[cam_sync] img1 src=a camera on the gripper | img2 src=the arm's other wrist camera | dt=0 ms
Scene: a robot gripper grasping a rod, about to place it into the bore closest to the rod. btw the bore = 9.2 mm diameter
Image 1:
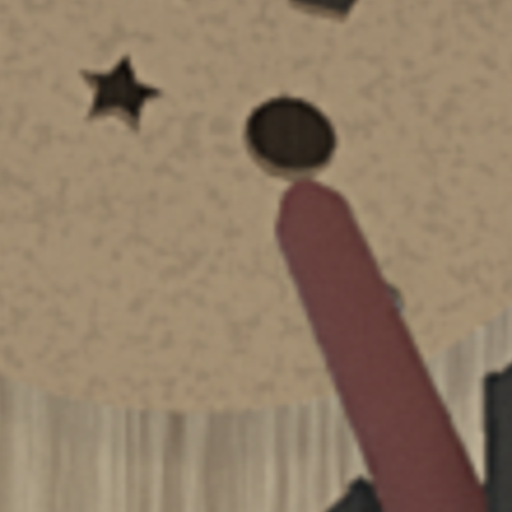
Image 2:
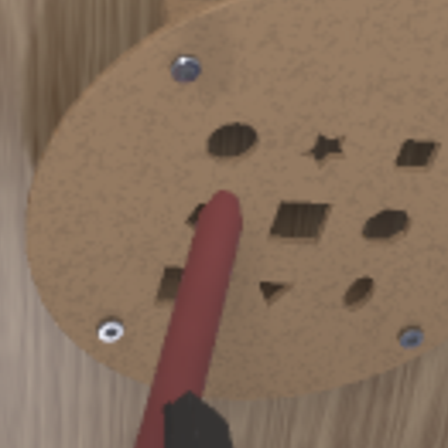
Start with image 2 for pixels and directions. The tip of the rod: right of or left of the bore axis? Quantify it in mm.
Left, 4 mm
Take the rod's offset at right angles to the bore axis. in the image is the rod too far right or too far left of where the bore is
too far left
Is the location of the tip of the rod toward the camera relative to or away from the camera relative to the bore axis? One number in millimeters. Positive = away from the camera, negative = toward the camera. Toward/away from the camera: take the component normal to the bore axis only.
0
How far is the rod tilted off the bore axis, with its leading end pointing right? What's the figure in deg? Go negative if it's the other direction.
24
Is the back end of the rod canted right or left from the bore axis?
Left
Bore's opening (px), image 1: (289,138)
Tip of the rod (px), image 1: (303,200)
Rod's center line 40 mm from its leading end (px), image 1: (423,475)
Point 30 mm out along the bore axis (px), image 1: (220,348)
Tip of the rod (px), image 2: (226,199)
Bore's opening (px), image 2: (232,144)
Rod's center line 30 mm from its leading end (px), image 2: (183,364)
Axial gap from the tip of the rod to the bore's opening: 11 mm
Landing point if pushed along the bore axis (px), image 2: (212,151)
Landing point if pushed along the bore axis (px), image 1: (325,129)
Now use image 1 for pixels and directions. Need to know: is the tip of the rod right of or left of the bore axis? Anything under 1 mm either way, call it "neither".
Right
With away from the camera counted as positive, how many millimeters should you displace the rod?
2 mm
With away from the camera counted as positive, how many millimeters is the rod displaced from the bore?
-2 mm
